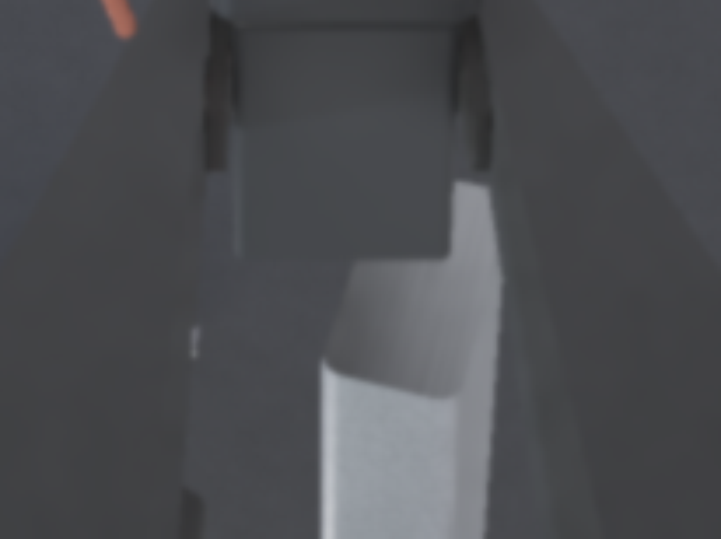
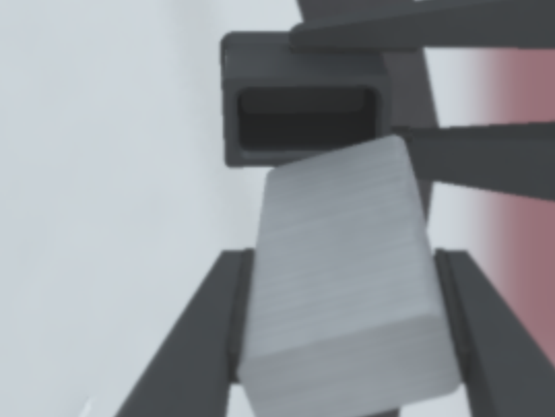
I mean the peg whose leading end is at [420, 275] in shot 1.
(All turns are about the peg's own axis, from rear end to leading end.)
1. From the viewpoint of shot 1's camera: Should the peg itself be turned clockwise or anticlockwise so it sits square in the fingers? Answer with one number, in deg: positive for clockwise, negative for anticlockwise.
-17
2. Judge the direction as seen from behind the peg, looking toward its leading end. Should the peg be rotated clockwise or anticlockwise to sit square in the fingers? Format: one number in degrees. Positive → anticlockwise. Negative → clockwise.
-17
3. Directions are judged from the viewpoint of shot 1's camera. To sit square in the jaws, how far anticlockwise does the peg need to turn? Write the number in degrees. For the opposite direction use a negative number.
+17
